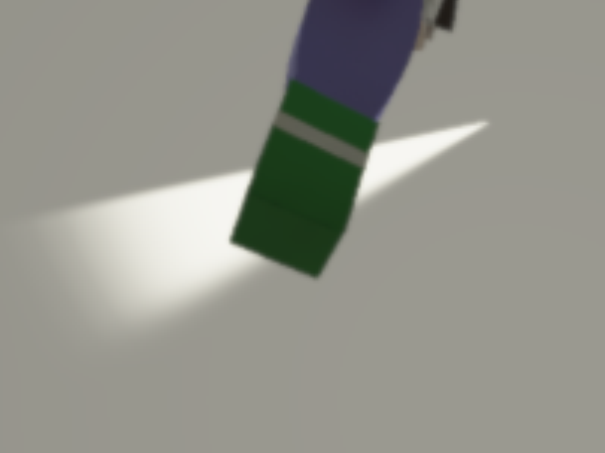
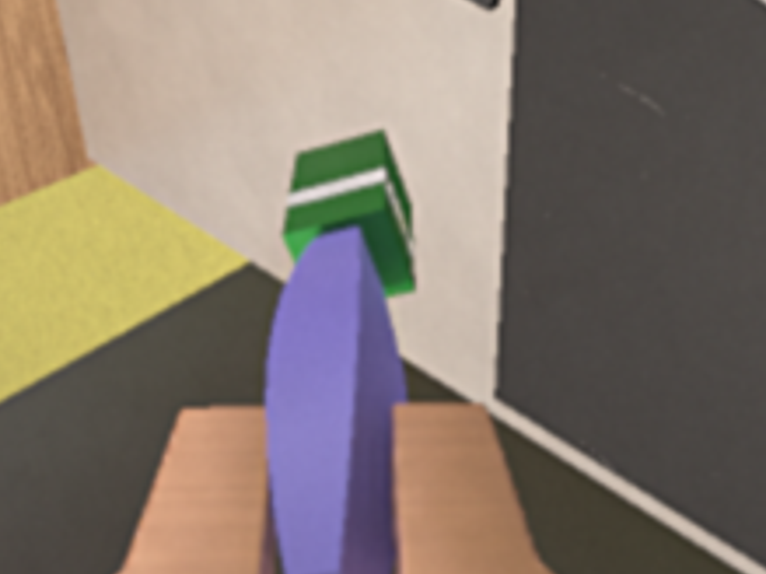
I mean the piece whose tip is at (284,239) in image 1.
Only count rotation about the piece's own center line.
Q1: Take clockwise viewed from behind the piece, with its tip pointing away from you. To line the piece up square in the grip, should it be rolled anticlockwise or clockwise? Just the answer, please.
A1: clockwise
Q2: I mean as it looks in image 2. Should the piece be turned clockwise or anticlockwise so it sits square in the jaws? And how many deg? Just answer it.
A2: 18° clockwise
